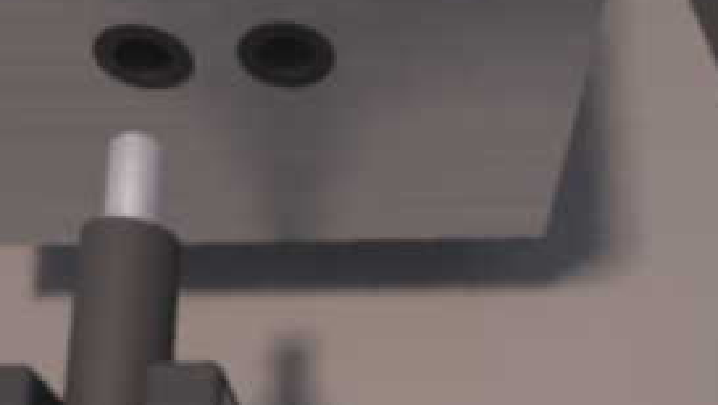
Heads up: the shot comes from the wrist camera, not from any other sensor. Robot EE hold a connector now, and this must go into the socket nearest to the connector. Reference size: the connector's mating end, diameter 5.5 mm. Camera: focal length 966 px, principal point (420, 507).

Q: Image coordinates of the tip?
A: (139, 143)

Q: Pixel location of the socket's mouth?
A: (144, 58)

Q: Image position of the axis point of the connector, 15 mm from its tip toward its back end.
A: (128, 279)

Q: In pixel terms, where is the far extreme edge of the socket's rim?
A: (143, 76)

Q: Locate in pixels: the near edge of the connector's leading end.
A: (140, 132)

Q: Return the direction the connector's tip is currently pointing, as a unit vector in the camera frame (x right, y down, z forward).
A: [0.00, -0.97, 0.24]

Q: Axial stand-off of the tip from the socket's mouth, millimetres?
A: 9.9 mm

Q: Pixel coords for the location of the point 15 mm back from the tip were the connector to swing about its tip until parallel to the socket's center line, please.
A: (133, 281)

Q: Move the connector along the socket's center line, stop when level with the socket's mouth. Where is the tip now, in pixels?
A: (143, 58)

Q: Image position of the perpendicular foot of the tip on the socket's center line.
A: (140, 143)

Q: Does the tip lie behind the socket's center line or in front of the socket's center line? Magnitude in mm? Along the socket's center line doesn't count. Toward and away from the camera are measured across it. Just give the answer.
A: 0.0 mm

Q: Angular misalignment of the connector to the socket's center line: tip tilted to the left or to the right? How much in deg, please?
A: 2° right

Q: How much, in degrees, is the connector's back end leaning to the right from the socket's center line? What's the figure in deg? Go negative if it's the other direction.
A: -2
